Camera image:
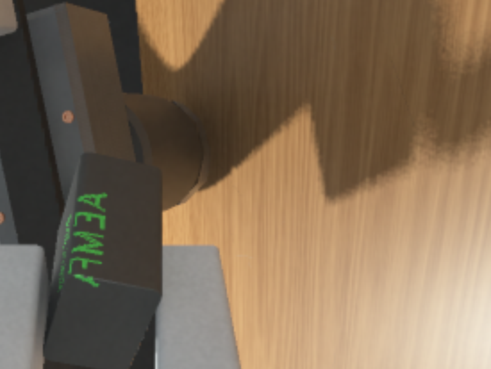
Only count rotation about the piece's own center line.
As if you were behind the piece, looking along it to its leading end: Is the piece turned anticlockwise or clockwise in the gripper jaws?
clockwise

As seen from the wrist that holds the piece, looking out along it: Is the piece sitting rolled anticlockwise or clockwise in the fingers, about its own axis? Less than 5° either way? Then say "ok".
clockwise
